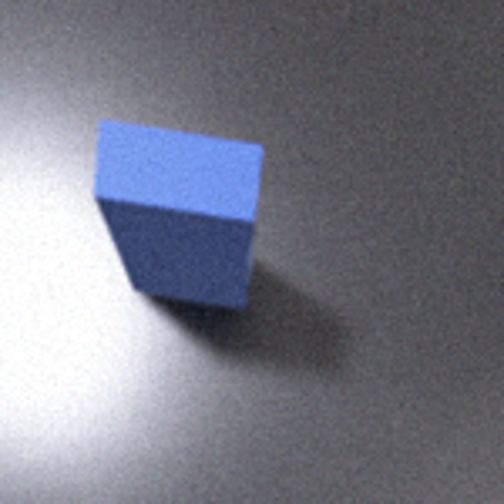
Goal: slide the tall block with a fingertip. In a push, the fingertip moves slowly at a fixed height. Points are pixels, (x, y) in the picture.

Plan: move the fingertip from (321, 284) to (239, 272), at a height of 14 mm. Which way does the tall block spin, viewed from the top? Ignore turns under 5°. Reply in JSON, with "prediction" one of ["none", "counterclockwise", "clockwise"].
{"prediction": "none"}
